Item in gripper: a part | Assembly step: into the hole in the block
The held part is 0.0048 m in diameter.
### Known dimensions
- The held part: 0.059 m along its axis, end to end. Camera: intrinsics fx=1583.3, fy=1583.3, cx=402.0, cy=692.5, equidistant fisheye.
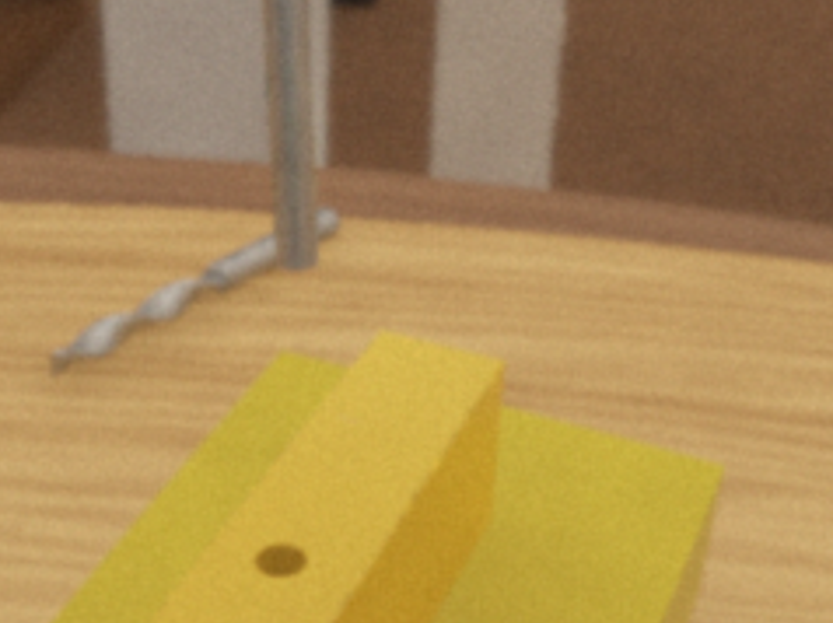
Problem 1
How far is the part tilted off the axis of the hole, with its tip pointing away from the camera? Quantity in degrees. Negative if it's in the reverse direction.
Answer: -9
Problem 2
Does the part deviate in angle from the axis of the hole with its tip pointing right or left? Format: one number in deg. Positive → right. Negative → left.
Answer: +2
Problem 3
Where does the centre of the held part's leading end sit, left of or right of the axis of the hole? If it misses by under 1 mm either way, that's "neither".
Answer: right
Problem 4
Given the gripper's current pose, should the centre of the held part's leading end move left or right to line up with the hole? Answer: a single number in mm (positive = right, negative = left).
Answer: -2.2
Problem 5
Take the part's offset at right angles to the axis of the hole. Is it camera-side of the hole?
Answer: No.
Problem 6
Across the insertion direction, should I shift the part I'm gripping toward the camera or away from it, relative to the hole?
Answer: I should shift it toward the camera.
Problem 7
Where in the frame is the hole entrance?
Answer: (280, 560)
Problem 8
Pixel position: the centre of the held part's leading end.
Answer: (297, 263)
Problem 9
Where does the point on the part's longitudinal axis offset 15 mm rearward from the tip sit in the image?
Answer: (291, 133)
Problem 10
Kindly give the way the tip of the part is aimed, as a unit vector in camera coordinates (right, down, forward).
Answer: [0.02, 0.81, 0.59]
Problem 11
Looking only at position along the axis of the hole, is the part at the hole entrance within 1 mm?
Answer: no
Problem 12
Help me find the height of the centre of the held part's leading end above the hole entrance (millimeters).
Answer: 38.9
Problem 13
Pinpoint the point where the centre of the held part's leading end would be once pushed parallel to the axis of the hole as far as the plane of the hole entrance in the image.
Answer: (298, 536)
